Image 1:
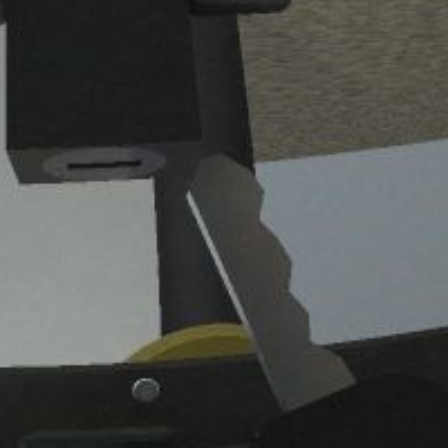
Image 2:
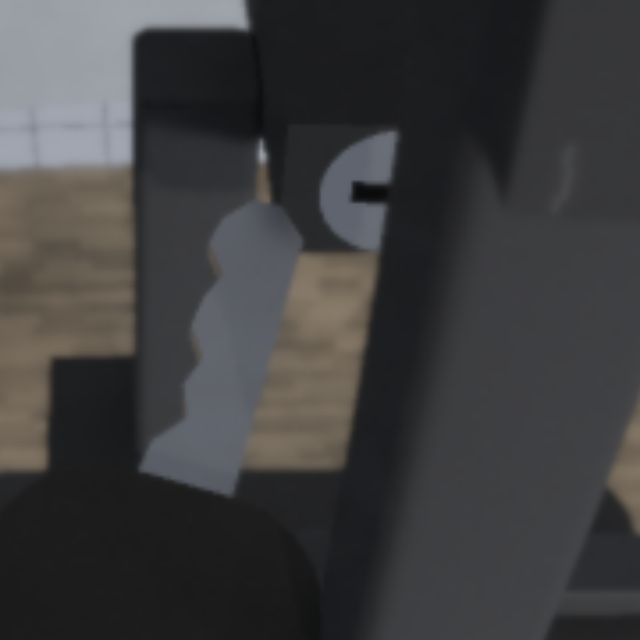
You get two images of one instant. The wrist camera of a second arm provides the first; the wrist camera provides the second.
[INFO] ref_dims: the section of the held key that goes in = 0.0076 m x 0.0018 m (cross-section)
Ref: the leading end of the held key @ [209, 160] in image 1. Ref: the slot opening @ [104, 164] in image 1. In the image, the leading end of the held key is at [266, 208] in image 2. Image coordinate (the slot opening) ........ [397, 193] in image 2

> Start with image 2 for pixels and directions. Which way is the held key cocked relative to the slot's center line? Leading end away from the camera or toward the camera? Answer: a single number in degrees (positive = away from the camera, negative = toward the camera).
-8

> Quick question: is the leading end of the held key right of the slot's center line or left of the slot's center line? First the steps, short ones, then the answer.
Leading end at [266, 208], slot at [397, 193]
Gap along the axis ≈ 0.7 mm
Pushed straight in, it lands at [266, 204]
Its miss has a component of 130.9 px left
Scale that way ≈ 11.56 px/mm
Offset = 130.9 / 11.56 = 11.3 mm
Answer: left

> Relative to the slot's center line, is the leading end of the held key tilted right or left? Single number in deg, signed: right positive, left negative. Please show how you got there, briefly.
Leading end at [266, 208]
30 mm back along its center line: [176, 507]
If it were straight, that would be at [297, 473]
The difference has a component of 129.7 px left
At about 13.54 px/mm, that's 129.7 / 13.54 = 9.6 mm
Its tail end leans asin(9.6 / 30) = 19° that way, so its leading end points right
Answer: 19
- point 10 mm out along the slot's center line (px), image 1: [109, 254]
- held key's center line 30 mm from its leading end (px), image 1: [327, 412]
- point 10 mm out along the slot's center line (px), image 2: [414, 269]
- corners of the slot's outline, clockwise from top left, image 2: [352, 181], [444, 184], [440, 205], [349, 202]
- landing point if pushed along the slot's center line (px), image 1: [209, 154]
